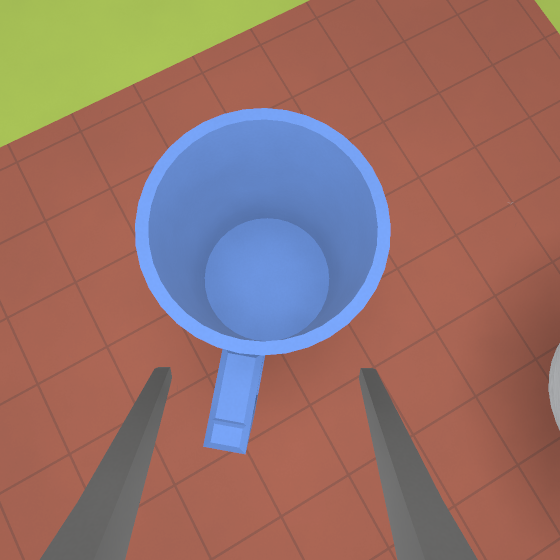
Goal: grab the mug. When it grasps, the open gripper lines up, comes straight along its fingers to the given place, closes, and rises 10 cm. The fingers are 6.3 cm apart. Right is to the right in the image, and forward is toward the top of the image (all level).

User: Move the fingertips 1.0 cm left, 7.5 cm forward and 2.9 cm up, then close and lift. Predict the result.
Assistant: It slips out as the fingers close.
